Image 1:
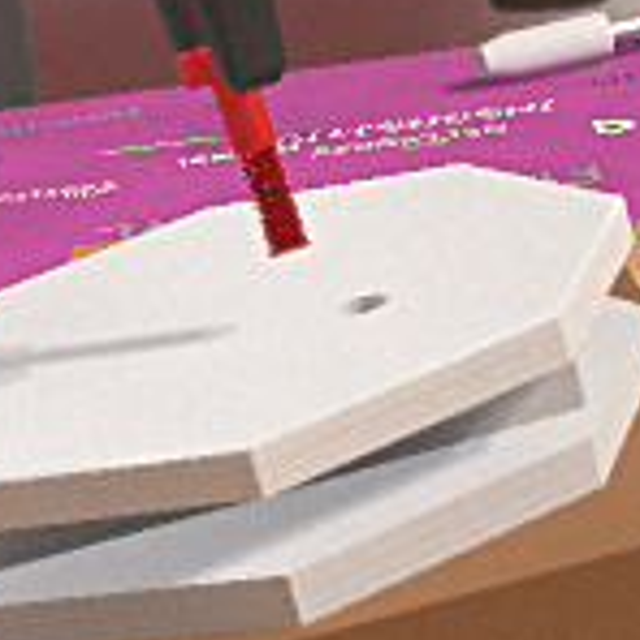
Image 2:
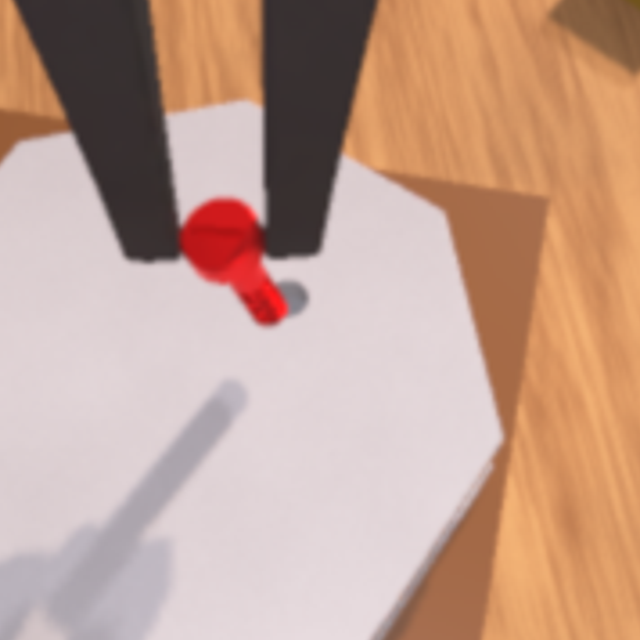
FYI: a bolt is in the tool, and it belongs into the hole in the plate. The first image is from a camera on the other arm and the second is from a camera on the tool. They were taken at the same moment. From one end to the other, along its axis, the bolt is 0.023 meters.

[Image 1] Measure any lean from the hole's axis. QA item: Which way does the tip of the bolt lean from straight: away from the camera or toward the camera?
The tip leans 11° toward the camera.

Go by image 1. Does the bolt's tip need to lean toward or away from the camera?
It needs to lean away from the camera.

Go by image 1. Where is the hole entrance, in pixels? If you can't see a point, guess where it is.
[362, 305]

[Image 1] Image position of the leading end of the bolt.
[291, 250]

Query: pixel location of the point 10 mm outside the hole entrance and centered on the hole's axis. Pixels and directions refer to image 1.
[336, 214]

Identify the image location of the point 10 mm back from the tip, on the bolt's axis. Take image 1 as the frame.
[259, 158]

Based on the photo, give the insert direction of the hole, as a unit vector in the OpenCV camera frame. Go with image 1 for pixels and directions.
[0.28, 0.92, 0.26]

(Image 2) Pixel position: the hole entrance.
[288, 298]

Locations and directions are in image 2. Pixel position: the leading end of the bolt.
[270, 311]

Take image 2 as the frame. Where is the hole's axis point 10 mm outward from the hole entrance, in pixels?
[284, 265]

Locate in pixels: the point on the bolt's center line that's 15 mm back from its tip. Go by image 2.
[236, 261]

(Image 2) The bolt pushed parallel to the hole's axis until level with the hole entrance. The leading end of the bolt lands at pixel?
[273, 333]

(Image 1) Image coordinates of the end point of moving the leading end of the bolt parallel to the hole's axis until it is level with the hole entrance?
[310, 317]
